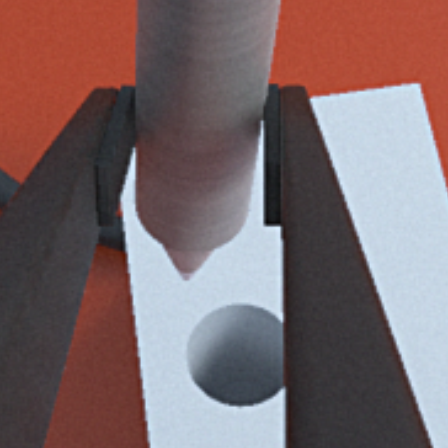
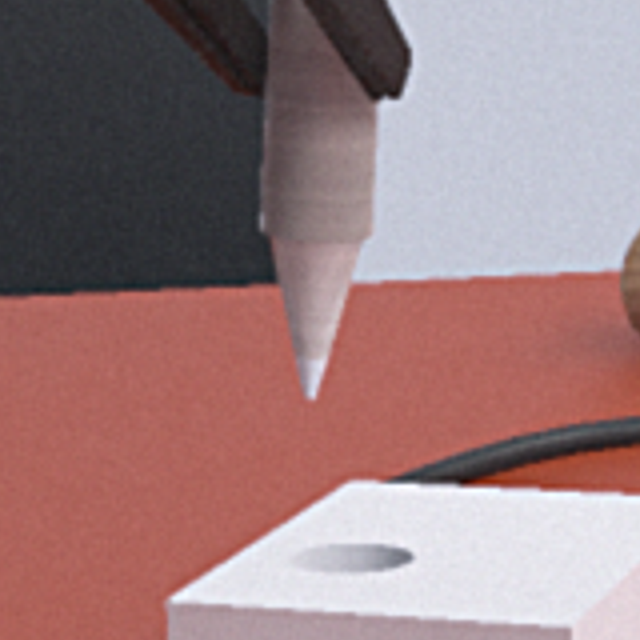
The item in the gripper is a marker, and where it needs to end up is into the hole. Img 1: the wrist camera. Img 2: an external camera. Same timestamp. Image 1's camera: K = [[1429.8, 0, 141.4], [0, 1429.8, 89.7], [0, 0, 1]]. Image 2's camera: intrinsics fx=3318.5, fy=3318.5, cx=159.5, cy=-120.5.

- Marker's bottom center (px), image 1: [186, 276]
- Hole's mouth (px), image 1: [240, 354]
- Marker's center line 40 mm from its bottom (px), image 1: [202, 69]
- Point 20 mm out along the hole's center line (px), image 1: [236, 279]
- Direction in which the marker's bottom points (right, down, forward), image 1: [-0.01, 0.55, 0.84]
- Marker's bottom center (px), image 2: [309, 396]
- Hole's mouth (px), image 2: [351, 558]
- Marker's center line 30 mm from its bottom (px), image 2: [322, 102]
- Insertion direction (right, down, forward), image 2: [0.04, 1.00, 0.03]
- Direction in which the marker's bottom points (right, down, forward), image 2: [-0.04, 1.00, 0.08]
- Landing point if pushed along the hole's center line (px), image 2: [315, 547]
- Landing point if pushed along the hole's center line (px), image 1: [193, 333]
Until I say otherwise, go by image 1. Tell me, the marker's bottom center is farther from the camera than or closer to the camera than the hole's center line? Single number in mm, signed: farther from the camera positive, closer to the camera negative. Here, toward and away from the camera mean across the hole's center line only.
3.1
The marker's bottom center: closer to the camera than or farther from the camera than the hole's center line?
Farther
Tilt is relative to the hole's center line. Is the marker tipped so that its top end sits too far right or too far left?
right
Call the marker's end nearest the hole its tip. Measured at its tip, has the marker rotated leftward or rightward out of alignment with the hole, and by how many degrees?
Leftward, 5°
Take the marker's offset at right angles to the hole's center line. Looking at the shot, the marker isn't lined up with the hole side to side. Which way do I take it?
Right
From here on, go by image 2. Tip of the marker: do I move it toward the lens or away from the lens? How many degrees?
Toward the lens, 2°
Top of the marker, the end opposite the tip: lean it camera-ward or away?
Away
